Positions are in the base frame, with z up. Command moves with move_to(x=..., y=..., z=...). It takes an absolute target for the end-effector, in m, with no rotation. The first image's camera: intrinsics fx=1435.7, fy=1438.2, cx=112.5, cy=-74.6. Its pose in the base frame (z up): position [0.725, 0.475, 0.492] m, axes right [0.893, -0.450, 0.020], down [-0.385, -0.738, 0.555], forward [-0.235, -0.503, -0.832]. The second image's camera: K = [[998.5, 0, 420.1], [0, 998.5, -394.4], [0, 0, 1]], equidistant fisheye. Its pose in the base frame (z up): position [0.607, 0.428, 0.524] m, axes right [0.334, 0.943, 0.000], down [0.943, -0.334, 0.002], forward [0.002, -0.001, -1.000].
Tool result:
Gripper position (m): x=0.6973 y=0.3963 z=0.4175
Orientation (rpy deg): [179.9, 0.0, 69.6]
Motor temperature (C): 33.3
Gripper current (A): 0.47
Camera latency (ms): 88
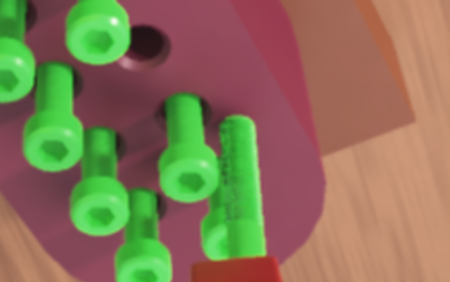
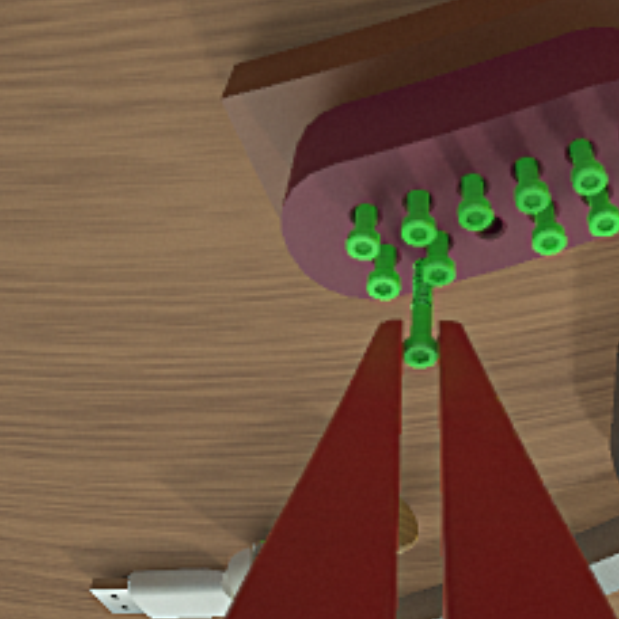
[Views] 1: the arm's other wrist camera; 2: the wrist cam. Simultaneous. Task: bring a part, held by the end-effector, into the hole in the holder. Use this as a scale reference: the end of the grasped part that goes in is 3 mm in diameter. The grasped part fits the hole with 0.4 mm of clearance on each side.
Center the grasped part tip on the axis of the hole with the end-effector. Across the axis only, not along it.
move_to(x=0.6938, y=0.4077, z=0.4175)
